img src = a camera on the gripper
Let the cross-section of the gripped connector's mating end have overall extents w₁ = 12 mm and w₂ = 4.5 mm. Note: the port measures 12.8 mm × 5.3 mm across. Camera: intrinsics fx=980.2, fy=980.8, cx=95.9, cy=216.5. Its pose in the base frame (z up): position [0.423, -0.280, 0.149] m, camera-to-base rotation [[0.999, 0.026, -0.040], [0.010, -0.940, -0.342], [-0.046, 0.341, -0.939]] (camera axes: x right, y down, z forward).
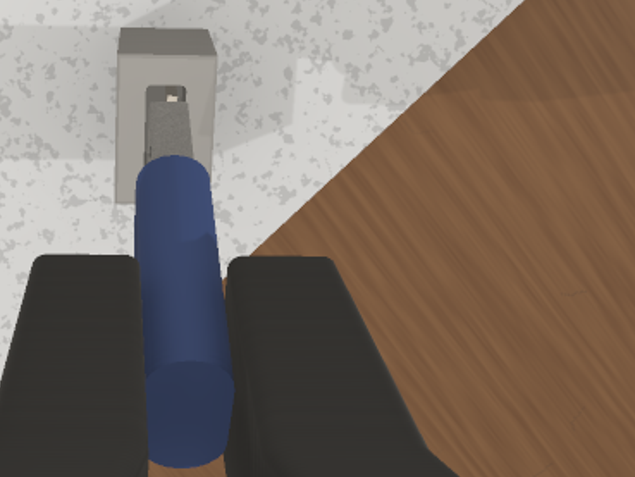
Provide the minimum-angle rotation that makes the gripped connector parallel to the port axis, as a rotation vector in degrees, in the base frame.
[-21, -2, 0]
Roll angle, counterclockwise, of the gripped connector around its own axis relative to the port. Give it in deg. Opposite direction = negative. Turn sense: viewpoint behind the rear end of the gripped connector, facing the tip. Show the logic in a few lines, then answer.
Across its tip, its midline runs from (147, 142) to (185, 142)
Matched to the port, that would run from (147, 142) to (185, 142)
So it's rolled about 0°
So: 0
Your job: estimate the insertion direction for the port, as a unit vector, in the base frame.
[0.00, 0.00, -1.00]
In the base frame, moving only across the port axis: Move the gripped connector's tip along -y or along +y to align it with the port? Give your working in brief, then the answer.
Move right ≈ 0.1 mm, along [1.00, 0.01, 0.00]
Move toward the bottom of the picture ≈ 2.2 mm, along [0.01, -1.00, 0.00]
y: 0.1 × 0.01 + 2.2 × -1.0 = -2.2 mm
So: -y
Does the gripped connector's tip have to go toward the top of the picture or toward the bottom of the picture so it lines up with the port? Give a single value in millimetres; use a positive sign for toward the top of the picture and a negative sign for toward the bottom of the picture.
-2.2
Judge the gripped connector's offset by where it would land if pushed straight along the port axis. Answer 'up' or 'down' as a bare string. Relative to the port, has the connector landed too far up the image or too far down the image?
up
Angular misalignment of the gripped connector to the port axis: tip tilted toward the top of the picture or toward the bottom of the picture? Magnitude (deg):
21° up
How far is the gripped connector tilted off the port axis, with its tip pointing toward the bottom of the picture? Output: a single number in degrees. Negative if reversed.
-21
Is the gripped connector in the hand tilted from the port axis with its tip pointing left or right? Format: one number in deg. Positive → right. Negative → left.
-2
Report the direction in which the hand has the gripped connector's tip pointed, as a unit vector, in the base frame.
[-0.03, 0.36, -0.93]
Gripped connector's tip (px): (166, 142)
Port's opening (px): (164, 132)
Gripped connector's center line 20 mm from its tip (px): (174, 256)
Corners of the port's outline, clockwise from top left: (146, 84), (186, 85), (182, 179), (143, 178)
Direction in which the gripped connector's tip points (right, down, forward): [0.01, -0.66, 0.76]
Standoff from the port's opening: 12.6 mm
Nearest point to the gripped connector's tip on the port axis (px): (166, 159)
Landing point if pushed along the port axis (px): (164, 116)
